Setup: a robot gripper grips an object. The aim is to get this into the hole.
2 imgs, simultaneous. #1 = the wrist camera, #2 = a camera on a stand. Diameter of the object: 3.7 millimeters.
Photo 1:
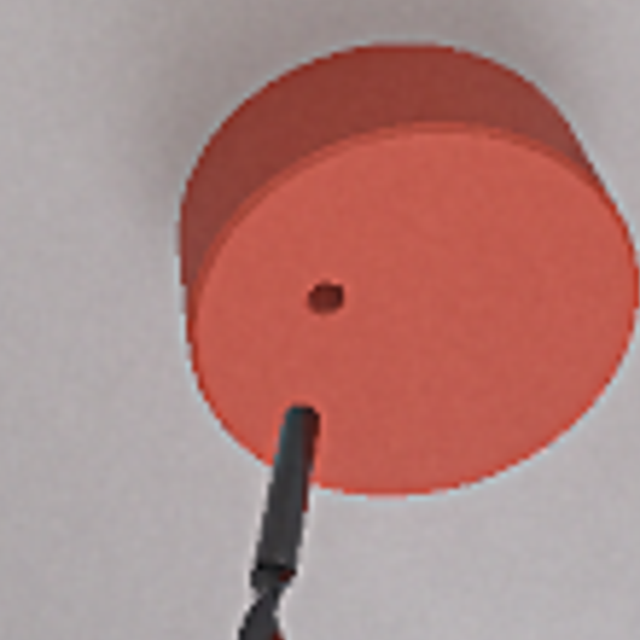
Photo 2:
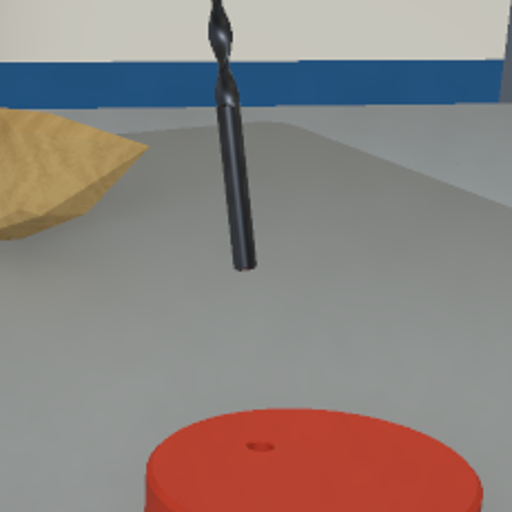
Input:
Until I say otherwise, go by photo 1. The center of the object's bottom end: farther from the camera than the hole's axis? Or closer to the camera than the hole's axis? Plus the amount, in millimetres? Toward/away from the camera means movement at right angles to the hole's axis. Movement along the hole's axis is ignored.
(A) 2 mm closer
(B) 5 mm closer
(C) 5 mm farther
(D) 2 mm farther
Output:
B
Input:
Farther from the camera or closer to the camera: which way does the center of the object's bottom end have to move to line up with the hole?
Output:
Farther
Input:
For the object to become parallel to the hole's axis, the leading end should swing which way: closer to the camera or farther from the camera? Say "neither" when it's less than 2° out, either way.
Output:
Closer
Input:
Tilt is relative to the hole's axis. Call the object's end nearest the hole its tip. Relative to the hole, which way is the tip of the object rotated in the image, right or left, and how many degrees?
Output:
Right, 11 degrees
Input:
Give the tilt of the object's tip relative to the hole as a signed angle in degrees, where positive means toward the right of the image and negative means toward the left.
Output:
+11°
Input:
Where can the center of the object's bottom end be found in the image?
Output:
(302, 417)
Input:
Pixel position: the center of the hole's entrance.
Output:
(326, 299)
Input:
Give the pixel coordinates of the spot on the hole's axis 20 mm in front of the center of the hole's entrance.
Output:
(351, 403)
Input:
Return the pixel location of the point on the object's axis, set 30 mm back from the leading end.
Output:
(267, 607)
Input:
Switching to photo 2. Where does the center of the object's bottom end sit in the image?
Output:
(245, 269)
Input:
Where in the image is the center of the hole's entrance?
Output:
(260, 445)
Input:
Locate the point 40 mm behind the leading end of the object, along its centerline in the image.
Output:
(217, 6)
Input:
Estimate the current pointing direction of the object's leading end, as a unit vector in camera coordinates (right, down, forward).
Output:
[0.12, 0.96, 0.26]
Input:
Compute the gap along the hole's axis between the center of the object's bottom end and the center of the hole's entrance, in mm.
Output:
27 mm
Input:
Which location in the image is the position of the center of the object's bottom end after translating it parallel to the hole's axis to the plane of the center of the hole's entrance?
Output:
(236, 429)
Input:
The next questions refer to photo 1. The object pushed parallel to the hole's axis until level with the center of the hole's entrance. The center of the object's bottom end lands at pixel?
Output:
(273, 270)
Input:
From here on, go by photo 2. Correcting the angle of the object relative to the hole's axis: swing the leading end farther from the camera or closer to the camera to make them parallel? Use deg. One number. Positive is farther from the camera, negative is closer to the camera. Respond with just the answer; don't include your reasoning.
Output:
9
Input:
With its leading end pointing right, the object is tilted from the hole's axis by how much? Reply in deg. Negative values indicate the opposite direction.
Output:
10
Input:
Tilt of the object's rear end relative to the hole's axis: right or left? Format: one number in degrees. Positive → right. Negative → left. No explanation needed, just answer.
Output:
-10
